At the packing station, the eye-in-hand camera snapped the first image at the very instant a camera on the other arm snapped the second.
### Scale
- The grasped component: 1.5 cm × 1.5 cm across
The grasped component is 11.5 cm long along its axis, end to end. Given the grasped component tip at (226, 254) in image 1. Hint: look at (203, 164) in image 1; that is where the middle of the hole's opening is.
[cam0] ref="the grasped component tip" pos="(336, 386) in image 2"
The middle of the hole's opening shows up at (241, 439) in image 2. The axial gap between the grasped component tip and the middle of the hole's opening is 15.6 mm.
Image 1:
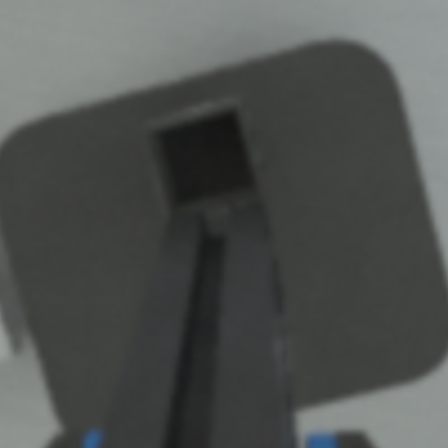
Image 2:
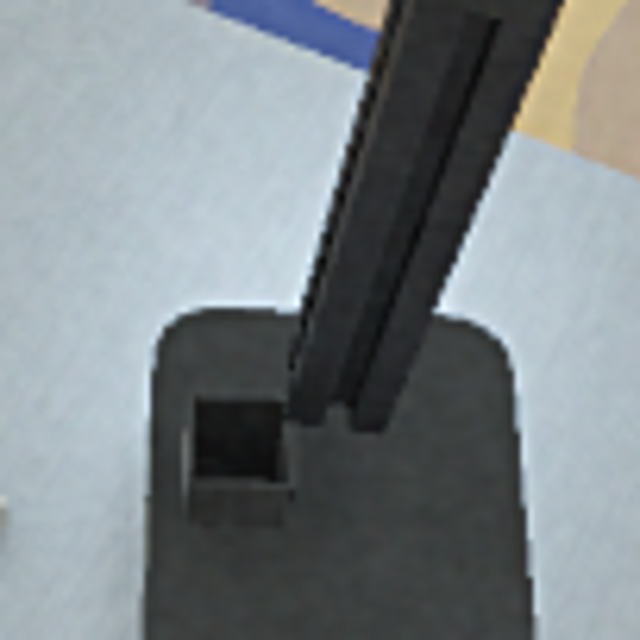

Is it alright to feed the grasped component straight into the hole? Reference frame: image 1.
Not yet. Tilt the grasped component's back end 3 degrees up in the image, pivoting on its tip. Twist it 4 degrees counterclockwise, as seen from its back end. Move the grasped component 4.0 mm left and 12.6 mm up in the image. Then push it straight in.
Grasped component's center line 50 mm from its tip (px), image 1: (219, 342)
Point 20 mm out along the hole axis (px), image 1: (199, 176)
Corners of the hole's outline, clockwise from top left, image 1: (146, 132), (236, 107), (260, 197), (171, 220)
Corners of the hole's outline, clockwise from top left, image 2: (194, 396), (288, 400), (289, 482), (192, 478)
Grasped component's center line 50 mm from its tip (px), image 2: (410, 176)
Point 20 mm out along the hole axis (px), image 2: (252, 370)
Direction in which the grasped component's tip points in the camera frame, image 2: [-0.05, 0.45, 0.89]
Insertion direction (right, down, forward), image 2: [0.01, 0.46, 0.89]
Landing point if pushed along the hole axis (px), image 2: (323, 439)
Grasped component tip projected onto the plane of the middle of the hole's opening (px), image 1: (227, 240)
